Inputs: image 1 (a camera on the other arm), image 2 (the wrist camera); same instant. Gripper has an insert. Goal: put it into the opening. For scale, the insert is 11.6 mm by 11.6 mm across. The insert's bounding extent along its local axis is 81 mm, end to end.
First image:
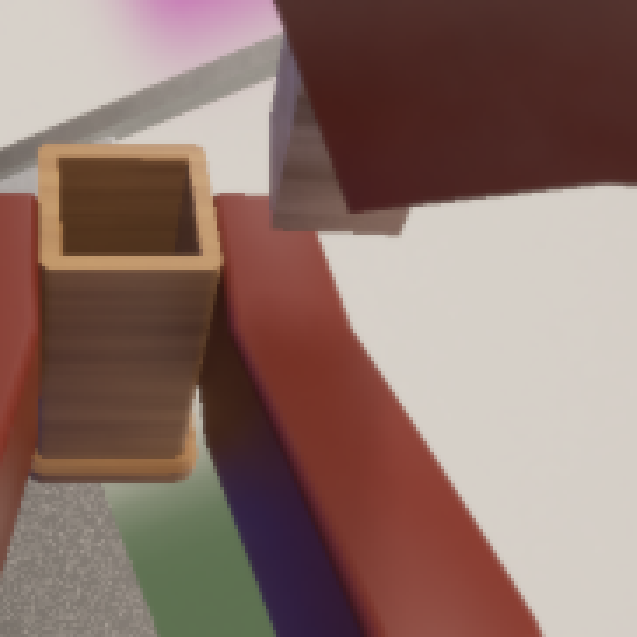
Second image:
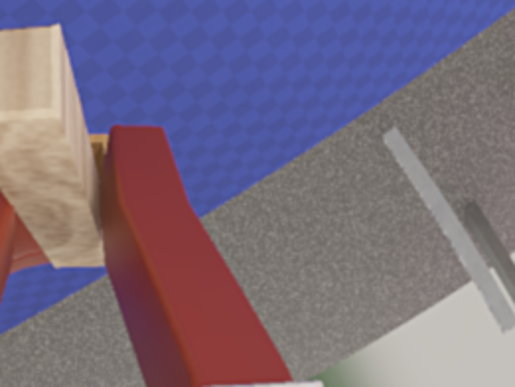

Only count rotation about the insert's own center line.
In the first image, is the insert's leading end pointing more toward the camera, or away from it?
Away
